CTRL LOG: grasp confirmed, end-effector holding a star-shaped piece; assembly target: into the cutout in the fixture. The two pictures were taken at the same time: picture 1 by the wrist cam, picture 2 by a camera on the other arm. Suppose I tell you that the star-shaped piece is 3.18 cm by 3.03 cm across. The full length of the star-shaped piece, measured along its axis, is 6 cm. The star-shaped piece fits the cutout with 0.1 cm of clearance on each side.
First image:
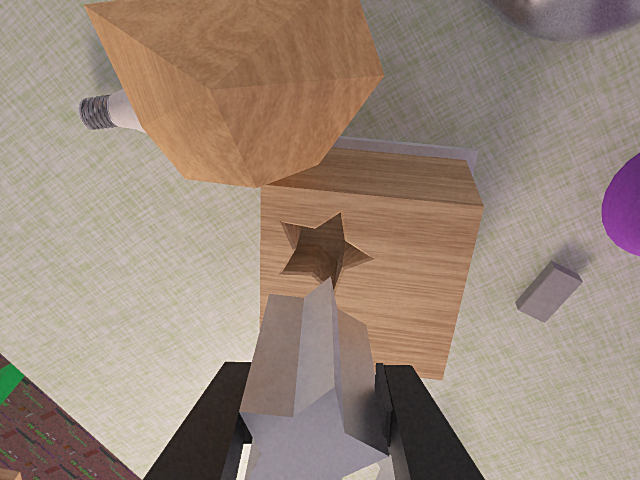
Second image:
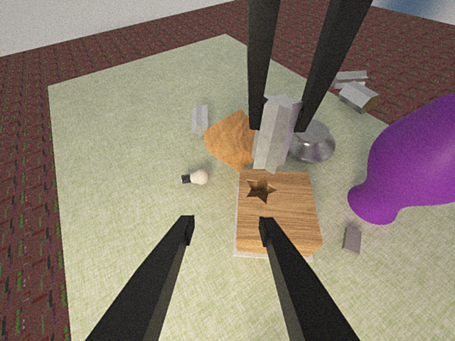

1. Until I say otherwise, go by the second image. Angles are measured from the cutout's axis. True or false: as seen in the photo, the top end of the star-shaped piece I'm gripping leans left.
False

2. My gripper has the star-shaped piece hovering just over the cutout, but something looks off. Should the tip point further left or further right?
Further right.

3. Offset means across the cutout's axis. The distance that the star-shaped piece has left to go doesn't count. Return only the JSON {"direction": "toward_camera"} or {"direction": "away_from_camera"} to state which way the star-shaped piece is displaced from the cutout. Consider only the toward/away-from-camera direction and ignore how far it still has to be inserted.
{"direction": "away_from_camera"}

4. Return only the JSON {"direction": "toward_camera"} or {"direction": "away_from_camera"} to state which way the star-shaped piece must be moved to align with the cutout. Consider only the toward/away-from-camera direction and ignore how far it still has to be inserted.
{"direction": "toward_camera"}

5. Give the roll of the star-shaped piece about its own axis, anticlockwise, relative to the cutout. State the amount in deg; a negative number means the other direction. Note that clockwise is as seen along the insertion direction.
3

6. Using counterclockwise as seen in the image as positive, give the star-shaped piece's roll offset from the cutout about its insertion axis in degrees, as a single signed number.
3

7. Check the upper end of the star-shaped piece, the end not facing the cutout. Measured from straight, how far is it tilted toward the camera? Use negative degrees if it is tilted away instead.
-13°
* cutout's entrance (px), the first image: (321, 253)
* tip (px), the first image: (312, 323)
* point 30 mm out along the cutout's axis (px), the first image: (312, 298)
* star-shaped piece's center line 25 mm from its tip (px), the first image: (311, 365)
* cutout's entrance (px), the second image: (260, 188)
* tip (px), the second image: (266, 163)
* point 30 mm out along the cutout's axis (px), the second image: (263, 173)
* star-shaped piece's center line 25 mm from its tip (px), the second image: (271, 140)
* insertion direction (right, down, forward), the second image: [0.05, 0.60, 0.80]
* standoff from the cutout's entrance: 44.7 mm
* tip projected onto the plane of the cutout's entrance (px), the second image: (261, 187)
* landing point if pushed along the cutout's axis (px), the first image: (326, 251)

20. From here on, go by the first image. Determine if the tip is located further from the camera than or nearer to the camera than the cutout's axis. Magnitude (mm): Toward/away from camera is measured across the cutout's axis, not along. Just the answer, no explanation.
1.1 mm nearer
